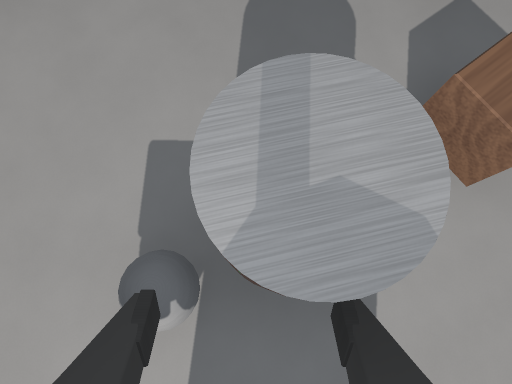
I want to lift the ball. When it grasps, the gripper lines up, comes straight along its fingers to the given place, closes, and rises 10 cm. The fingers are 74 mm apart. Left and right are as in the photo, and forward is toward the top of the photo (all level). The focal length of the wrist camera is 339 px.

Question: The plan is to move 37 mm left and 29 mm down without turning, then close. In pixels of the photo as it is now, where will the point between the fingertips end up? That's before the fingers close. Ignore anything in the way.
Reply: (173, 300)

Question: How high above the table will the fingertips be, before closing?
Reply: 20 mm

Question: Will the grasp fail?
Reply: No

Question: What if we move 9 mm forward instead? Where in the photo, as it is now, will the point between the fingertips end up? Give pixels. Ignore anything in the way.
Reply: (246, 280)

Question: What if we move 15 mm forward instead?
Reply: (246, 265)
